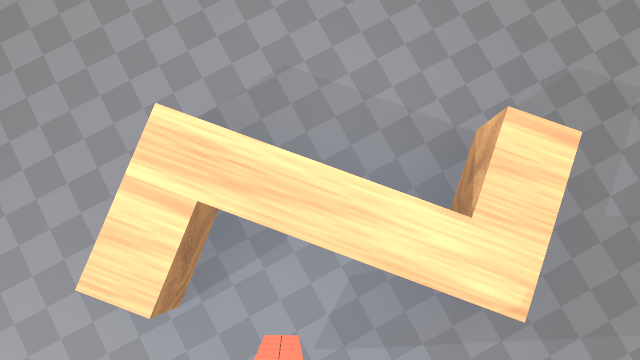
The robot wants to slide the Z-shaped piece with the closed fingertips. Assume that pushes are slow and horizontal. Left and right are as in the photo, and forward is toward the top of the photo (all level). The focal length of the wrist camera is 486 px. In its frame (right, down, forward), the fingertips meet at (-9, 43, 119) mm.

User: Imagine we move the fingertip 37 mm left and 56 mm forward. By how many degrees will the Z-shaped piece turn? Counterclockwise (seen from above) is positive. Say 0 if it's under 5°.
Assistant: -22
